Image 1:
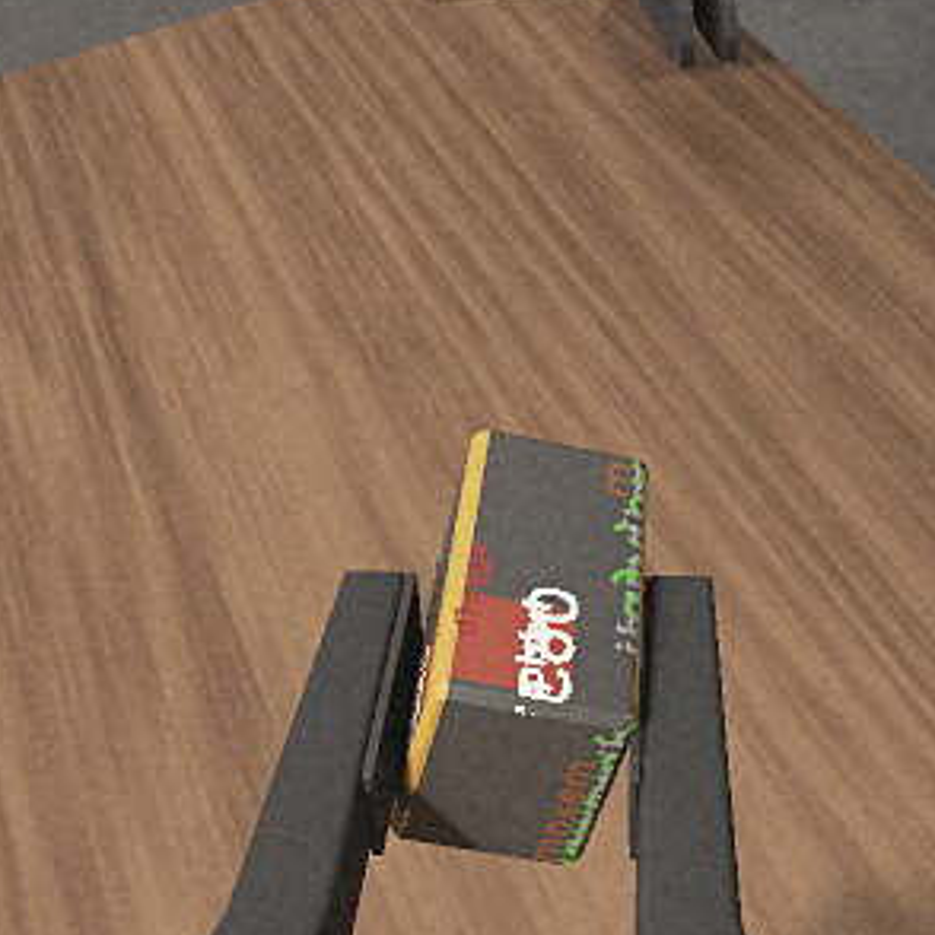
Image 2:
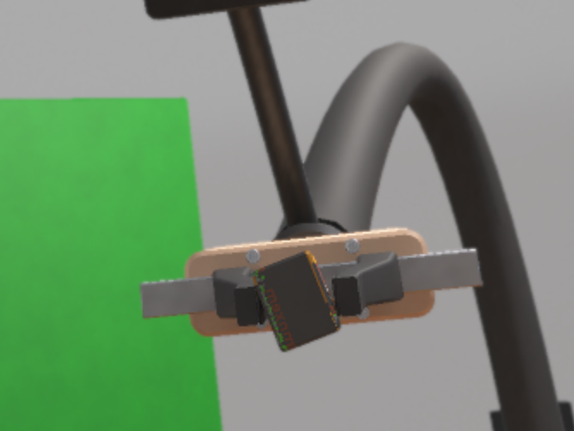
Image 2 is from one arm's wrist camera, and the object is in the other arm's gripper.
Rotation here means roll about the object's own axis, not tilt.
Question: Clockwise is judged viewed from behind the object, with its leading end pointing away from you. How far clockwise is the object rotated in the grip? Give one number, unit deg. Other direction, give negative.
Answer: 15

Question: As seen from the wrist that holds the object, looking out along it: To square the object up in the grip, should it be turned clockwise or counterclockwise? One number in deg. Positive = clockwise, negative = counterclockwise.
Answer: -15
